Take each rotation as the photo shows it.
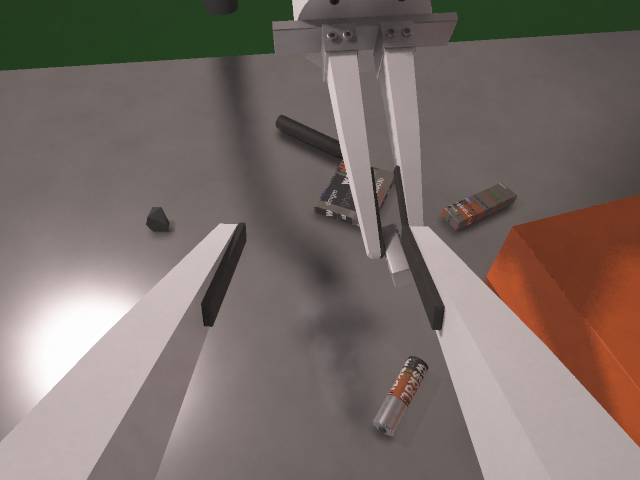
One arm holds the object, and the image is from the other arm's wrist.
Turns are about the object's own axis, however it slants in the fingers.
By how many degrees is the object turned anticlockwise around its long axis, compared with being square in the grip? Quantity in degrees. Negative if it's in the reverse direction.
17
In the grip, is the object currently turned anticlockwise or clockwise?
anticlockwise
